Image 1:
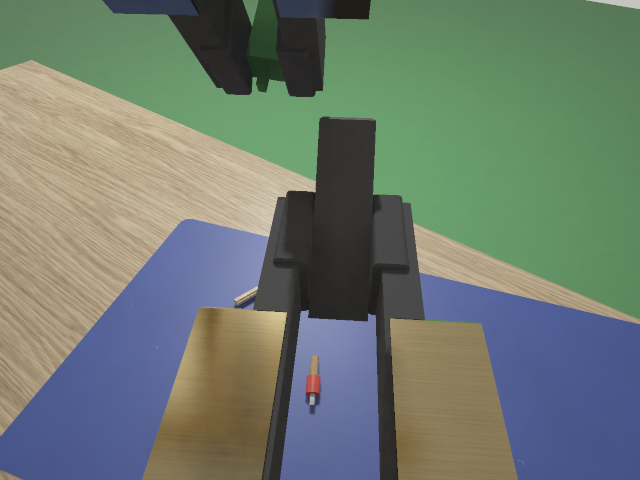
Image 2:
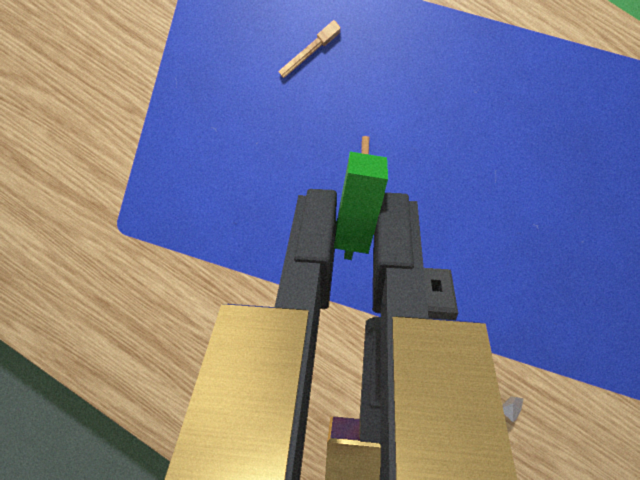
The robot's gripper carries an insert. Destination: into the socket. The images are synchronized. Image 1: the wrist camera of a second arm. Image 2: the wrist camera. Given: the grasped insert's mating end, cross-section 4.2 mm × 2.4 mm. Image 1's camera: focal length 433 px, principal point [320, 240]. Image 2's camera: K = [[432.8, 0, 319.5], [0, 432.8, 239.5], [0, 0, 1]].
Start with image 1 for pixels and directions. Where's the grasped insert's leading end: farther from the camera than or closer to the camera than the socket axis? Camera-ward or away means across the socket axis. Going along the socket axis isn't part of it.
Farther
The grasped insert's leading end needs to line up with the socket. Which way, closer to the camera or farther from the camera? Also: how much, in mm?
Closer, 2 mm
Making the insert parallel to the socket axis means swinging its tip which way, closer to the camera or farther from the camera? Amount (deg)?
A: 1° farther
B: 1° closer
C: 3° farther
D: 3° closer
C
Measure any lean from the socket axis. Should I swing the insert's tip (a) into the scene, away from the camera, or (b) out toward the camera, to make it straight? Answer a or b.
a
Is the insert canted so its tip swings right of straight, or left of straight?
Left
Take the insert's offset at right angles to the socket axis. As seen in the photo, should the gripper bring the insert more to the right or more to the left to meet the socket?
It should bring it more to the right.
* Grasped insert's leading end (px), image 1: [261, 88]
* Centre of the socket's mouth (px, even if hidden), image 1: [354, 129]
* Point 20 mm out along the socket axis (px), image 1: [357, 62]
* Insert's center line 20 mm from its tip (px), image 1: [275, 27]
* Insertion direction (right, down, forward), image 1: [-0.05, 0.99, -0.11]
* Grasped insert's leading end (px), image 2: [348, 255]
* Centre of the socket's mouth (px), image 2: [436, 285]
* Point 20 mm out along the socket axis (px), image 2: [449, 236]
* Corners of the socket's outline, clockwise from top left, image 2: [431, 279], [440, 279], [442, 291], [432, 290]
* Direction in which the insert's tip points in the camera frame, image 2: [-0.13, 0.77, 0.63]
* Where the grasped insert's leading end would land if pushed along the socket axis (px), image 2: [346, 280]
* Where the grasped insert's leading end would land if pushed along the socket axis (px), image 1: [258, 125]
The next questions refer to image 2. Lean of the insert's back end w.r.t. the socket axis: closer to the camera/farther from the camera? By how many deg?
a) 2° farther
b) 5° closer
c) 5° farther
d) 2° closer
c
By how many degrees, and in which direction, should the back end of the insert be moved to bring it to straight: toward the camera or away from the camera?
5°, toward the camera
